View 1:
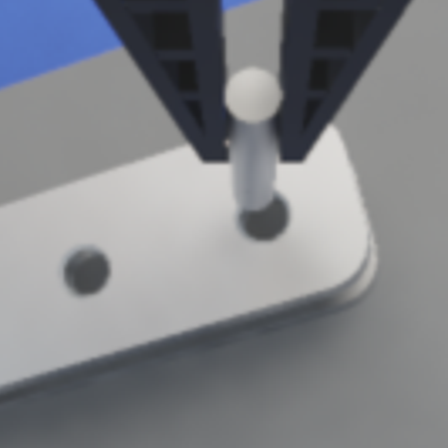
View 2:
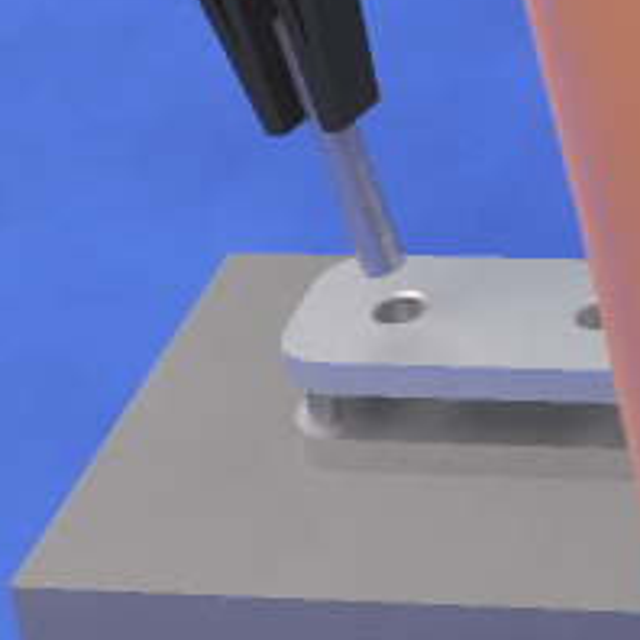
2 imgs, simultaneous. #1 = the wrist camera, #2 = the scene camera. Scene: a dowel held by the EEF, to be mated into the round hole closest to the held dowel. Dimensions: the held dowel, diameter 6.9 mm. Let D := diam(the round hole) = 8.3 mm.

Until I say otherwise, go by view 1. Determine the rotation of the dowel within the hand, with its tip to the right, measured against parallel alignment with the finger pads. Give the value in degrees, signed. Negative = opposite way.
0
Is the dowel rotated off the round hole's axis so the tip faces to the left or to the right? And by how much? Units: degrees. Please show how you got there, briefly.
Tip at (253, 190)
30 mm back along its center line: (253, 128)
If it were straight, that would be at (207, 126)
The difference has a component of 44.7 px to the right
At about 7.24 px/mm, that's 44.7 / 7.24 = 6.2 mm
Its top leans asin(6.2 / 30) = 12° that way, so its tip points to the left
Answer: Left, 12 degrees
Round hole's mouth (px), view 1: (262, 215)
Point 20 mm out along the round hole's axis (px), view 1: (236, 180)
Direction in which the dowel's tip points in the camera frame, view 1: [0.02, 0.13, 0.99]
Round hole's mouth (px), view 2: (399, 307)
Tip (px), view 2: (383, 267)
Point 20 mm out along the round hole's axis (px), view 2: (379, 194)
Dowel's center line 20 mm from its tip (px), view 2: (342, 150)
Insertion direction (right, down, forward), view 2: [0.07, 0.88, 0.47]
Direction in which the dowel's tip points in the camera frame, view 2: [0.25, 0.90, 0.37]
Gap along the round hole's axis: 8.3 mm
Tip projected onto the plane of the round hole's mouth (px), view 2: (391, 313)
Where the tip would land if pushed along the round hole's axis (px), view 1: (263, 204)
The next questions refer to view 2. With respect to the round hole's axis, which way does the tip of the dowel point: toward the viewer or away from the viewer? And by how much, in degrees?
Toward, 8 degrees
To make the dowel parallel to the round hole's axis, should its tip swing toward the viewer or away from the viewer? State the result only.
Away
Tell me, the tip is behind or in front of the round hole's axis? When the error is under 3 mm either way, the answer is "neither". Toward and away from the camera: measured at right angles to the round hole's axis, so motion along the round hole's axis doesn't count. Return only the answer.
neither
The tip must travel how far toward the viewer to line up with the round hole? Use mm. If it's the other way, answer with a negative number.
-1.5
